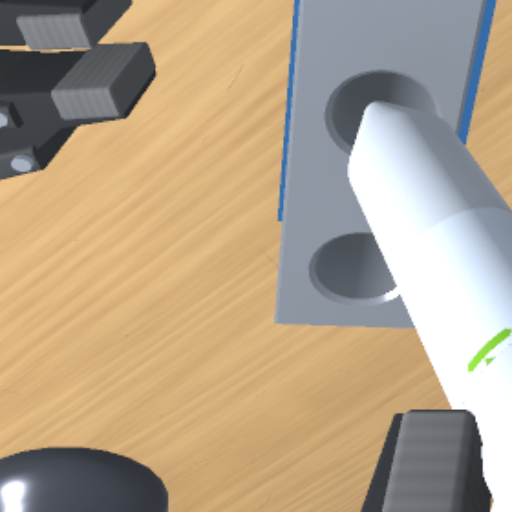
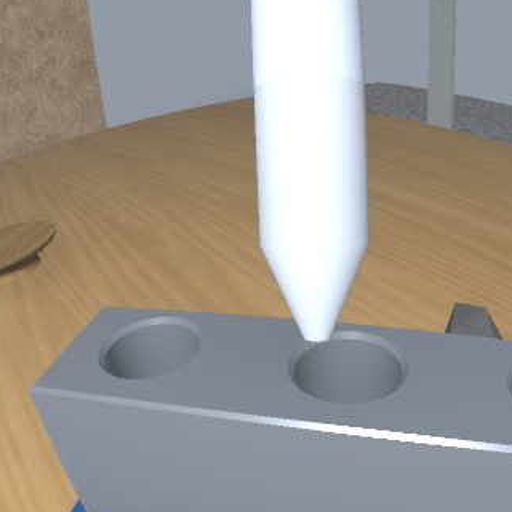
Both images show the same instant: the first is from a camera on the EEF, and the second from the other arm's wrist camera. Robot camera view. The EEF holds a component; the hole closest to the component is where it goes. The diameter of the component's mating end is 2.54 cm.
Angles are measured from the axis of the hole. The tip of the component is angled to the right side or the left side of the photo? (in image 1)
It is angled to the left side.
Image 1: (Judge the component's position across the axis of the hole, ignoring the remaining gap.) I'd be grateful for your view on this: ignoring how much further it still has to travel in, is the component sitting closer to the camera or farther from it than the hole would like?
closer
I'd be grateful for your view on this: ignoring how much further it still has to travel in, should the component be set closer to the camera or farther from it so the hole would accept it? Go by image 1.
farther
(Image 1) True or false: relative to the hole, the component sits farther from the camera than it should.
False
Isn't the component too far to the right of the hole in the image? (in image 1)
No
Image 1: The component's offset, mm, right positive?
-2.2 mm
